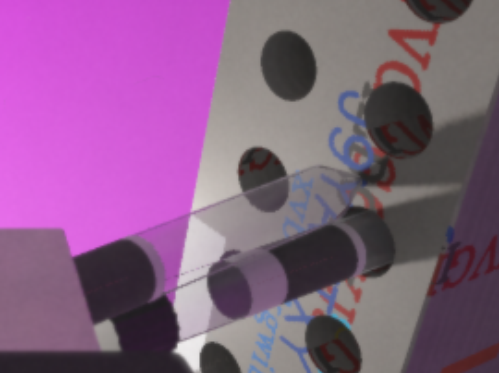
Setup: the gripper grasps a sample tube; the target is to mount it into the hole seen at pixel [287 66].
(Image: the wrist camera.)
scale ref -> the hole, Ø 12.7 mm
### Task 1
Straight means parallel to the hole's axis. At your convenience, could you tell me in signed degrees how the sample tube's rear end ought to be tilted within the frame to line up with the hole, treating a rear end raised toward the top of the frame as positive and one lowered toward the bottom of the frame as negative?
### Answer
+2°
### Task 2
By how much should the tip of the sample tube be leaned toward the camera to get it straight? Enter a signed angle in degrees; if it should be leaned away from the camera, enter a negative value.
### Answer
5°
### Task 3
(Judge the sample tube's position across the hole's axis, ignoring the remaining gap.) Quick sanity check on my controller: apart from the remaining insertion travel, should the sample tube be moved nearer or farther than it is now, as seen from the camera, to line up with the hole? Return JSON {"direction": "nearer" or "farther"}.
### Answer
{"direction": "farther"}
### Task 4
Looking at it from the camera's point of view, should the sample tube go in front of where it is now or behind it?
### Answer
behind
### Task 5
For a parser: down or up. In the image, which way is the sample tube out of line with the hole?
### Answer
down
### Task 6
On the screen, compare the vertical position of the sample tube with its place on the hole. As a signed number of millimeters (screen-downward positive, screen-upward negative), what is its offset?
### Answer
+22.3 mm
